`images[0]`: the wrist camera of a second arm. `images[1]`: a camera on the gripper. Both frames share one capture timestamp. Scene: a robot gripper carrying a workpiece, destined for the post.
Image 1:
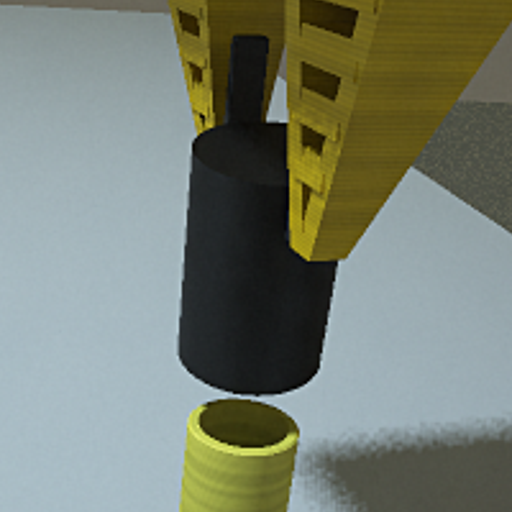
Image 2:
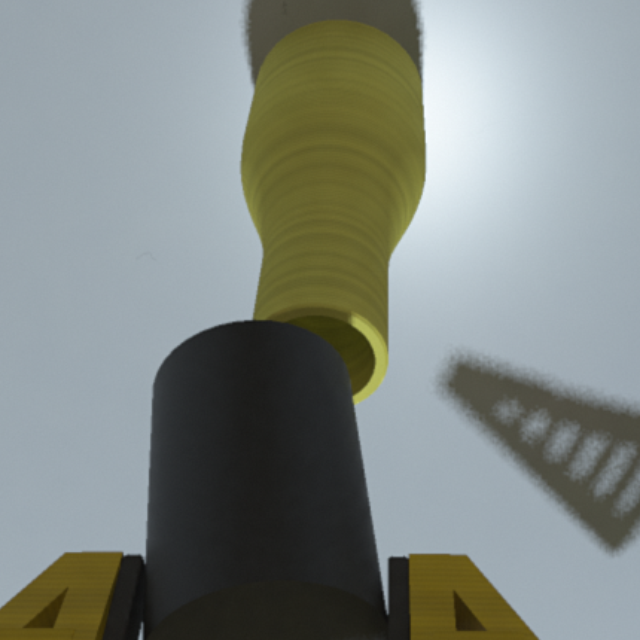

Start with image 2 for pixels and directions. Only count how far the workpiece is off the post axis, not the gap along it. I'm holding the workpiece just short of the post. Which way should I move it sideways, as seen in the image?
Right.

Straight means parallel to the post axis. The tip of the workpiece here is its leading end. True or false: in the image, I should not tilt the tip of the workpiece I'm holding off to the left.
True

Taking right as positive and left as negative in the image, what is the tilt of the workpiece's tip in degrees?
-8°

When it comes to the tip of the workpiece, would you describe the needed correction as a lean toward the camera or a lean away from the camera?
Away

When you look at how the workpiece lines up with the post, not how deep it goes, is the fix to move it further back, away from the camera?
Yes

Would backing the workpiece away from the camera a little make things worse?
No

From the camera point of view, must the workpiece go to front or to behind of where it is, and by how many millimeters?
To behind, 1 mm
